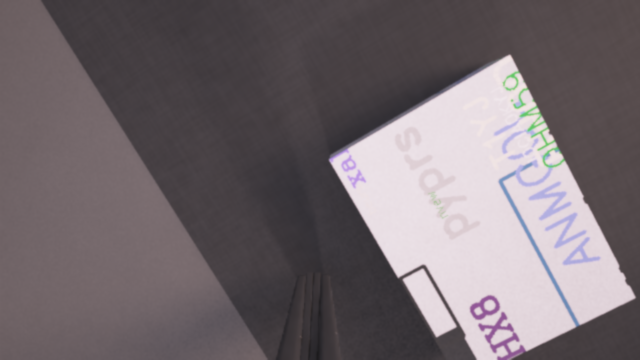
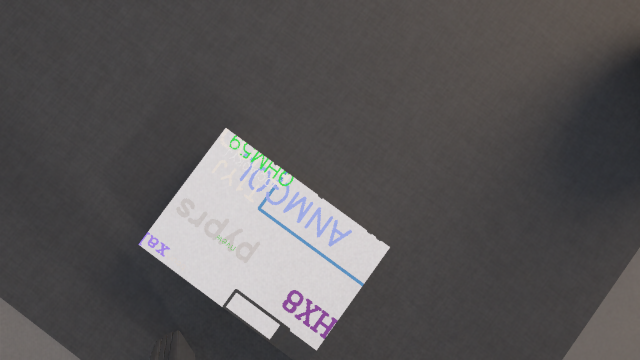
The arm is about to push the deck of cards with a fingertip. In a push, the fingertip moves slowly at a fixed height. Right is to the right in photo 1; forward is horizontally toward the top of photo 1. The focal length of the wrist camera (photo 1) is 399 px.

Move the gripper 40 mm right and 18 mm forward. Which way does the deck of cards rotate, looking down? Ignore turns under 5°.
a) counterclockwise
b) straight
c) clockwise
b

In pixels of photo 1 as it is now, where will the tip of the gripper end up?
[431, 239]

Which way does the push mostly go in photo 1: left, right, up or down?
right

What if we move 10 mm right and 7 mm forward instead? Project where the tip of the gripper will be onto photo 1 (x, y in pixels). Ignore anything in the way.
[342, 267]

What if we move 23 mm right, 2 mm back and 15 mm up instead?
[385, 314]

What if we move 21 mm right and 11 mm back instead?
[375, 317]
